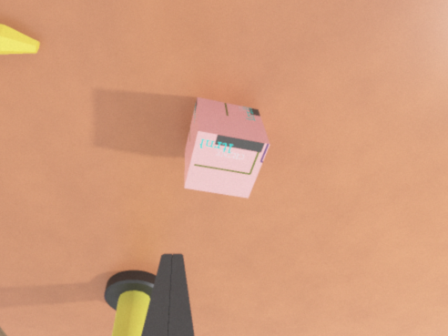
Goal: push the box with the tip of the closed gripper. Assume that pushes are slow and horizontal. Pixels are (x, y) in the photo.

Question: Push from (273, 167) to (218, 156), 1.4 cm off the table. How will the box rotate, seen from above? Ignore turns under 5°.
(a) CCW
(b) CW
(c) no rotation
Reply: b

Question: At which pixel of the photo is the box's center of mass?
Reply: (222, 147)

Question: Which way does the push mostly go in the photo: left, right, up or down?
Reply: left
